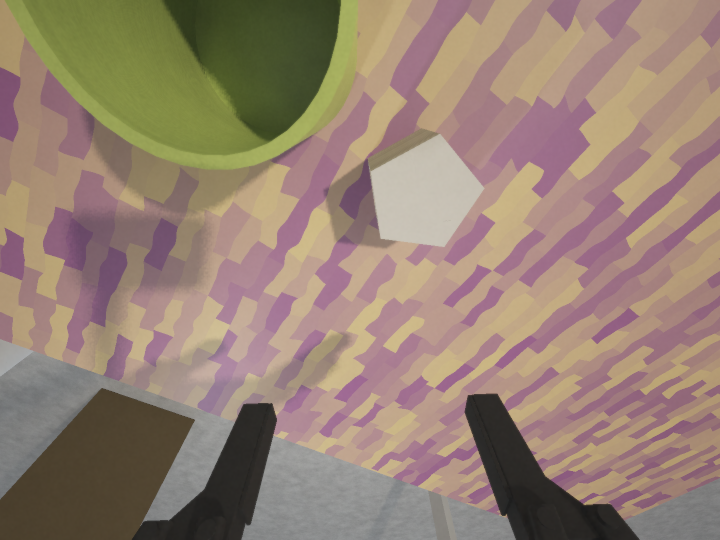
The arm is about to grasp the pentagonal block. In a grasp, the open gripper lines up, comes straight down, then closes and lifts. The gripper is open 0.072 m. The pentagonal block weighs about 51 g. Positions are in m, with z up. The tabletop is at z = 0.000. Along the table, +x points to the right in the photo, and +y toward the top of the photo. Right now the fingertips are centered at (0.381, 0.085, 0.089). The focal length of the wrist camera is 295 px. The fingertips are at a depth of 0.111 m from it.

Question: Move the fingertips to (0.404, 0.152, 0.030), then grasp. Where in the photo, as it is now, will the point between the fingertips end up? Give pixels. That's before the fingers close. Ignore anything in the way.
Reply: (419, 190)

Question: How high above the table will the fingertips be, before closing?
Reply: 0.030 m

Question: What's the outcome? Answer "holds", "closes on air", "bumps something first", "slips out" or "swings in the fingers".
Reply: holds
